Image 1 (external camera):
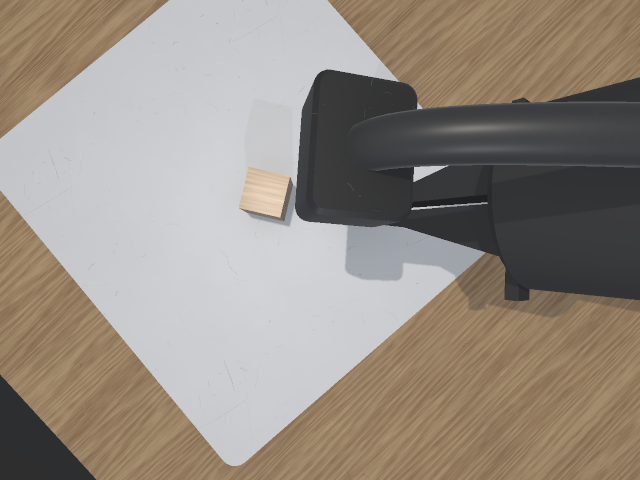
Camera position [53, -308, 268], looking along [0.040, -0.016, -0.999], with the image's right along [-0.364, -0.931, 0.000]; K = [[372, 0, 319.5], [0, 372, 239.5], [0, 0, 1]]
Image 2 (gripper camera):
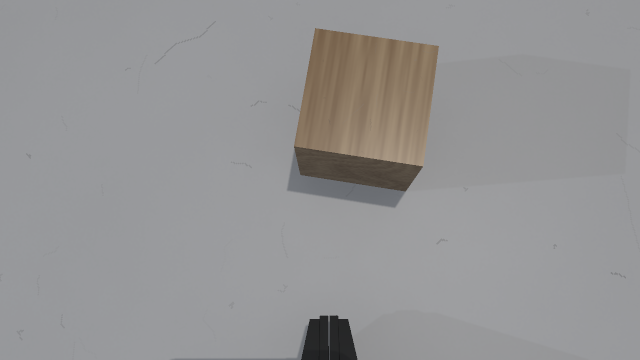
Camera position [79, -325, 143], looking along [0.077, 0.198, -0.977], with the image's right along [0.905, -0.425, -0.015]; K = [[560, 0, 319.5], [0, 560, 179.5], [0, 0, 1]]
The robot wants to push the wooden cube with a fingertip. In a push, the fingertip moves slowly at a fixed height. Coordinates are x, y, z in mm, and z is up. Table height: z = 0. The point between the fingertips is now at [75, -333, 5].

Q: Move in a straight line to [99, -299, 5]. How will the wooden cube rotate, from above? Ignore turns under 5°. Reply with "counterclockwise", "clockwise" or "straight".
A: straight

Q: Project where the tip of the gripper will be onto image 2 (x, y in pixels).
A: [356, 167]

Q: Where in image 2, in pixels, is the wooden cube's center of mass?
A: [363, 115]
